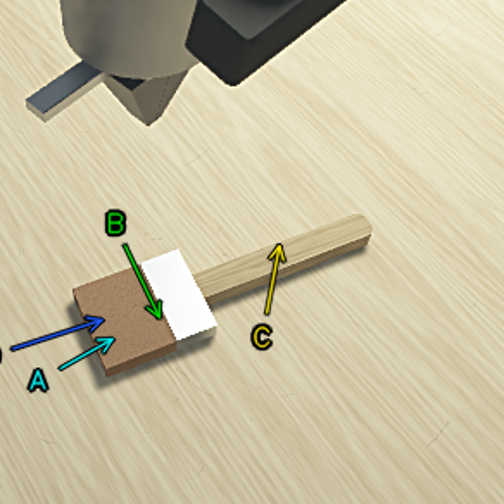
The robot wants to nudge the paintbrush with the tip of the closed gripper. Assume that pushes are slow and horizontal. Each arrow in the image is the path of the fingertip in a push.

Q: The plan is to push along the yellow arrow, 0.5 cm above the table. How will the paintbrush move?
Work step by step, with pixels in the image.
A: The push goes from [266, 313] to [279, 245].
In the image, it goes mostly up.
The center of mass is at [198, 290].
The push's line passes right of the center of mass.
Pushing up, right of the center of mass, turns it counterclockwise.
Answer: It slides, and turns counterclockwise by about 15° (seen from above).
